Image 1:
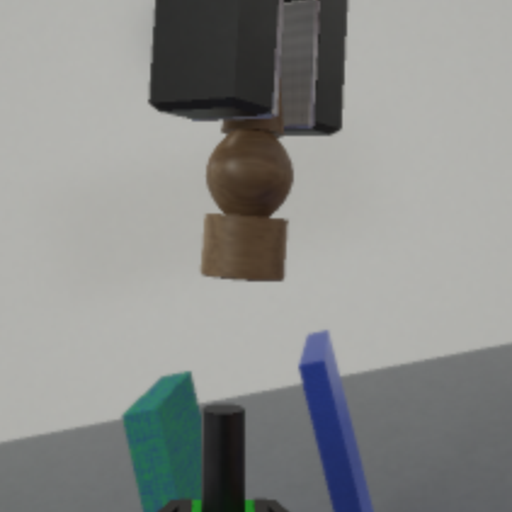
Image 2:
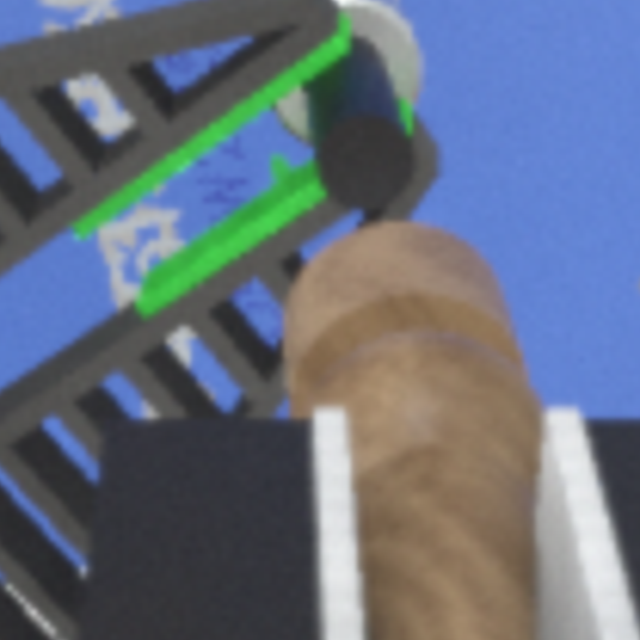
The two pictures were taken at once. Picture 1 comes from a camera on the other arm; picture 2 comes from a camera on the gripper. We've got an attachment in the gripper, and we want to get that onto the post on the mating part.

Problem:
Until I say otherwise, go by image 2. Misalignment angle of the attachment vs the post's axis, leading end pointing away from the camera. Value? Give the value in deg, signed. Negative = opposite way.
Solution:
-5

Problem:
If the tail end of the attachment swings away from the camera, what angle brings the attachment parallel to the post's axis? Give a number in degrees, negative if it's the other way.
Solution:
-5

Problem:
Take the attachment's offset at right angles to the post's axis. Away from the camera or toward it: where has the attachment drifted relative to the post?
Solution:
Away from it

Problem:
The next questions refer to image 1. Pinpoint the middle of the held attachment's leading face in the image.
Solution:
(242, 277)

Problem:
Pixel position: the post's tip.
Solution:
(223, 408)

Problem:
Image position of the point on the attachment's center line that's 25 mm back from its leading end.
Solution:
(252, 134)

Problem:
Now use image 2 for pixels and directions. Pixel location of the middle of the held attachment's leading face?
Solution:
(394, 324)

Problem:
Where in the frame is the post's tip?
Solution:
(365, 163)

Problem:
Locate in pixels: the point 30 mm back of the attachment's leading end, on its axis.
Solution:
(445, 583)

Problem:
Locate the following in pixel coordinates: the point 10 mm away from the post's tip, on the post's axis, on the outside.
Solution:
(376, 207)

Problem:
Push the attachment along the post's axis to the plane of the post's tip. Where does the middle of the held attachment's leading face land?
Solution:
(368, 214)

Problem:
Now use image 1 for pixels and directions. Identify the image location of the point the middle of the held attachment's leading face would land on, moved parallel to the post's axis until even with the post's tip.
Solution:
(242, 411)

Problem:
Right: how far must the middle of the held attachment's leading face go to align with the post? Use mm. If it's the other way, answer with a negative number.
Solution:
-3.3

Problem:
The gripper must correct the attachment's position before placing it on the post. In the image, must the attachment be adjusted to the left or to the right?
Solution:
To the left

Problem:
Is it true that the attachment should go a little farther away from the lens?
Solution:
Yes
